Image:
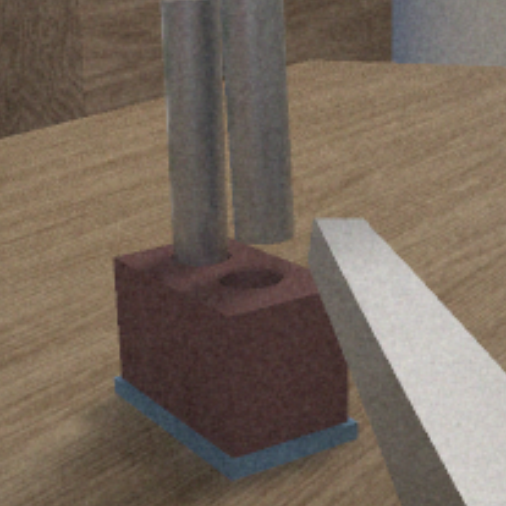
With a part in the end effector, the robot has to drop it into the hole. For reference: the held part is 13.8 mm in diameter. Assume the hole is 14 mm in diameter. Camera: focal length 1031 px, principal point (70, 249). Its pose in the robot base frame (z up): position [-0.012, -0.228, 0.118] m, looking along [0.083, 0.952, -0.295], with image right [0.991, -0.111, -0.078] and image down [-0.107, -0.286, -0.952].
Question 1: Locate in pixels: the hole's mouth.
(249, 277)

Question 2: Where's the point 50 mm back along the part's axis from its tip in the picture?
(252, 18)

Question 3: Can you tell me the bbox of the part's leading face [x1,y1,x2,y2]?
[235, 228, 294, 244]

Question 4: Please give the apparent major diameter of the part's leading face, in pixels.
60 px

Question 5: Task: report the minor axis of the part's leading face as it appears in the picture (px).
16 px

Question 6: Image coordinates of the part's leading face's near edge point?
(265, 244)

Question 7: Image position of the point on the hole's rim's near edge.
(249, 288)

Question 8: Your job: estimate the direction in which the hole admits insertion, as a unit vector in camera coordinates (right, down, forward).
[0.08, 0.95, 0.30]

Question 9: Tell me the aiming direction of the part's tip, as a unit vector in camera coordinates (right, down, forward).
[0.11, 0.96, 0.27]

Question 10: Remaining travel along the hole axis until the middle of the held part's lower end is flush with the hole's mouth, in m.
0.009 m

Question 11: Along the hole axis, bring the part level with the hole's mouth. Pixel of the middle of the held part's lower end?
(265, 270)

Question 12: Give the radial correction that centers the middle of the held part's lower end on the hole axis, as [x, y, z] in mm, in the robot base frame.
[-4.9, -3.5, 0.0]

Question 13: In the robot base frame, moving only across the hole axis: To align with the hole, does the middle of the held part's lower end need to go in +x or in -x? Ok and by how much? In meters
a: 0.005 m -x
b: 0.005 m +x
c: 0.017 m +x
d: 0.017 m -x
a

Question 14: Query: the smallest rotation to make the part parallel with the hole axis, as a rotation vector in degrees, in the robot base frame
[1, 1, 0]

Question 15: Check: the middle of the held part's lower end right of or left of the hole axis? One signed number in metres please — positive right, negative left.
0.004

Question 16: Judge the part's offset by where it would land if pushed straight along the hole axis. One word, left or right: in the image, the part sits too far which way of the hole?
right

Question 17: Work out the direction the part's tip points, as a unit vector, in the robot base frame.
[0.03, -0.02, -1.00]

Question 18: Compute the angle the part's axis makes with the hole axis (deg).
2.0 degrees
